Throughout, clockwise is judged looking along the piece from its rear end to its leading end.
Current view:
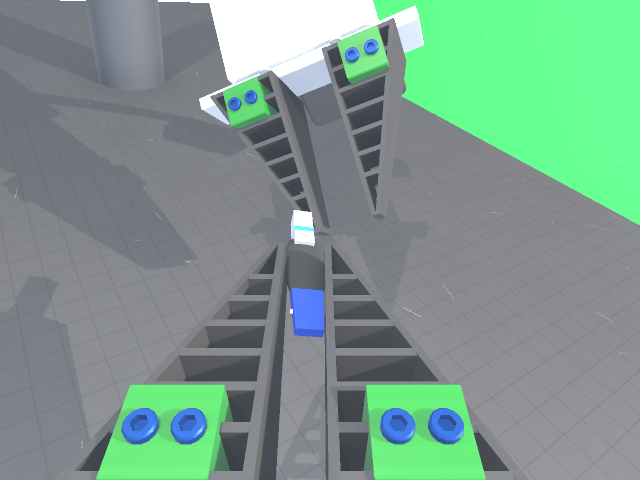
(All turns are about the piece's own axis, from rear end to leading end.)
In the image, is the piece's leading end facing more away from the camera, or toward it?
Away

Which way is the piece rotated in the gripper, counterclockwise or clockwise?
Clockwise
